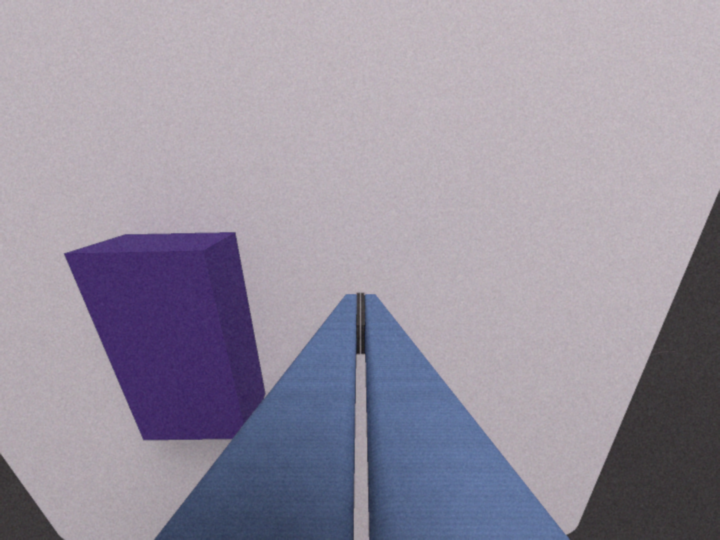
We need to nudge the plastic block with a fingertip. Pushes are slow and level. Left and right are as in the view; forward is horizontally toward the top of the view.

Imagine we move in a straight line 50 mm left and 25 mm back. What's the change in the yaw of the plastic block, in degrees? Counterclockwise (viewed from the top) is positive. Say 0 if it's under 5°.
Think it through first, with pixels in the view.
The push goes from (360, 306) to (219, 367).
In the view, it goes mostly left.
The center of mass is at (187, 339).
The push's line passes below the center of mass.
Pushing left, below the center of mass, turns it clockwise.
Answer: -27
